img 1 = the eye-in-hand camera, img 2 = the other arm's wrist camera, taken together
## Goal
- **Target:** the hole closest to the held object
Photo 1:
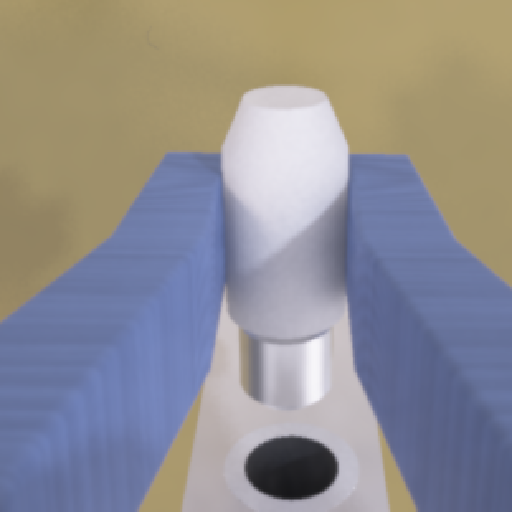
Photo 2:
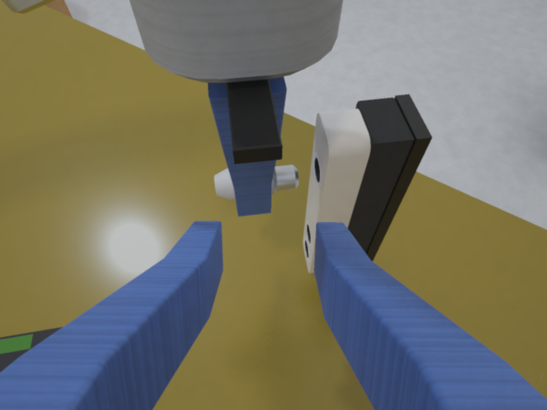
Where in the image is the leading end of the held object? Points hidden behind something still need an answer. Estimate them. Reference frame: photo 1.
(286, 389)
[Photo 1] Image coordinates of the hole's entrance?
(291, 466)
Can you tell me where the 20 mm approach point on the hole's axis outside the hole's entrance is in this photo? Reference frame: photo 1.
(292, 346)
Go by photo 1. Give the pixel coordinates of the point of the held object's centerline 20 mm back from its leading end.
(286, 266)
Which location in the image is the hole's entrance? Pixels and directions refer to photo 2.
(317, 170)
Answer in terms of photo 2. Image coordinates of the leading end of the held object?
(297, 176)
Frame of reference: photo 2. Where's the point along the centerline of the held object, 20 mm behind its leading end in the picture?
(260, 180)
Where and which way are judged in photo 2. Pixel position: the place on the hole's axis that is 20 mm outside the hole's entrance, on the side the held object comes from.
(281, 174)
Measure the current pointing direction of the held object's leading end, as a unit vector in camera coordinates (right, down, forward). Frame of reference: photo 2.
[0.99, -0.11, 0.09]
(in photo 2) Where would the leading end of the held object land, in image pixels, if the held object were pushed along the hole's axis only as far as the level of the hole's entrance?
(317, 174)
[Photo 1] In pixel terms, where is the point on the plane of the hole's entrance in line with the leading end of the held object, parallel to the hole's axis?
(286, 453)
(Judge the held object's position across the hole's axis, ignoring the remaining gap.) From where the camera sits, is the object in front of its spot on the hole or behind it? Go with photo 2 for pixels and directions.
behind
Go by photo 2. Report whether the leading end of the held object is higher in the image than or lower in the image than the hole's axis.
lower
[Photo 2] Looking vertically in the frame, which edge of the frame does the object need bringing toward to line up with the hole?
The top edge
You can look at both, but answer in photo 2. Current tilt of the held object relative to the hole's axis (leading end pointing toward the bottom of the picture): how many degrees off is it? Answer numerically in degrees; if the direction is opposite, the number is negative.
0
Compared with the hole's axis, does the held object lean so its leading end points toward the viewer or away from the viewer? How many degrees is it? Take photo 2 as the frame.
1° away
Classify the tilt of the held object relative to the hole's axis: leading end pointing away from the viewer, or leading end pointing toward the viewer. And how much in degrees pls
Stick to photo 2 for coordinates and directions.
1° away
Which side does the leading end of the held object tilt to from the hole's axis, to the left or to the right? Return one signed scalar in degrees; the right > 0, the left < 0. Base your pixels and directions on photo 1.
1
